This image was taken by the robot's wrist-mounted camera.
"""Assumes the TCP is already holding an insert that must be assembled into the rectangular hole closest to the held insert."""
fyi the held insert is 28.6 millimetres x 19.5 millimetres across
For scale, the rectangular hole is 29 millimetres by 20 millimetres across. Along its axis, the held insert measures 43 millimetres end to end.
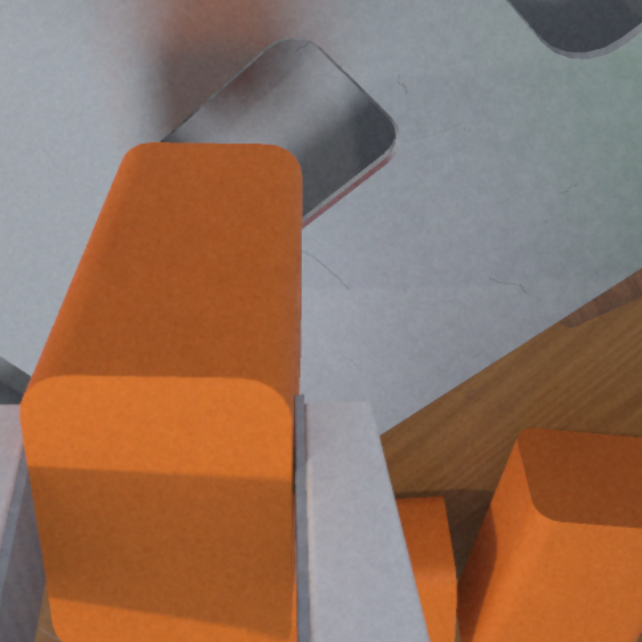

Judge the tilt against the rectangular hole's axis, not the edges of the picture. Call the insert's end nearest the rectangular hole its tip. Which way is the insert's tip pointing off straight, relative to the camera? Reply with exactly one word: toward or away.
away
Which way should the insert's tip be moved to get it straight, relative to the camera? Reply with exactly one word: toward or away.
toward
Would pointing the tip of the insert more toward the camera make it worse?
No
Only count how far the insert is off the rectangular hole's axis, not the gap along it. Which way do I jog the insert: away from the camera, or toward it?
toward
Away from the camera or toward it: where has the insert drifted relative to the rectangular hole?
Away from it
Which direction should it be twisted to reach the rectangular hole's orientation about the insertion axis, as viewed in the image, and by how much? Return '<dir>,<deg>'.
clockwise,47
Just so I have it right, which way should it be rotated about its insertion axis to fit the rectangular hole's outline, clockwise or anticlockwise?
Clockwise
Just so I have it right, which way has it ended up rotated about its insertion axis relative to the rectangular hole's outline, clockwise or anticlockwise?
Anticlockwise
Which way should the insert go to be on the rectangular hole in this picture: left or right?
right
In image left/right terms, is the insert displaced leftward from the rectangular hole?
Yes
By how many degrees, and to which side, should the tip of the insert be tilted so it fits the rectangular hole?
3° to the left
